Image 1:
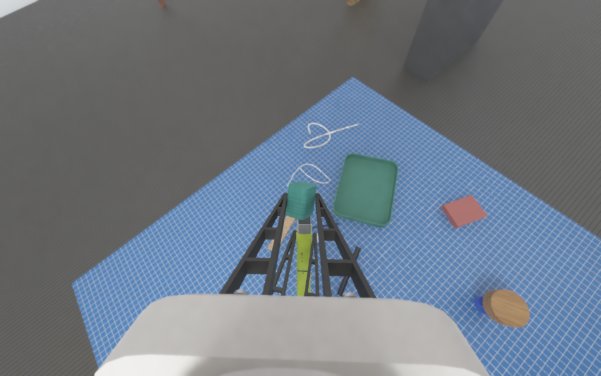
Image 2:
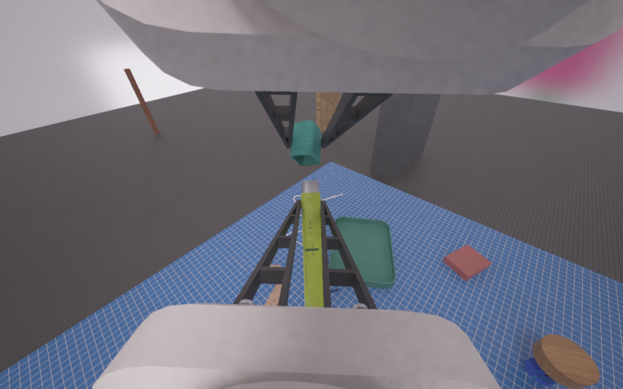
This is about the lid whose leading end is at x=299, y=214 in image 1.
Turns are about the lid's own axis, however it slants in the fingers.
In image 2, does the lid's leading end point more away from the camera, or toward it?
Toward
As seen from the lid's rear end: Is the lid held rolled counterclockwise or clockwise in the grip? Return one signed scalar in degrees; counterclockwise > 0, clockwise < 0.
-27
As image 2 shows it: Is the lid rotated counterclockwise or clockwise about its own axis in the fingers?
Counterclockwise
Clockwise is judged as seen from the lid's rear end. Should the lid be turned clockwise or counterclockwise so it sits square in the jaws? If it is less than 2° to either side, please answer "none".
Counterclockwise
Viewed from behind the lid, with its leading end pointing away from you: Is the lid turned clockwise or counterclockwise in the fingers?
Clockwise
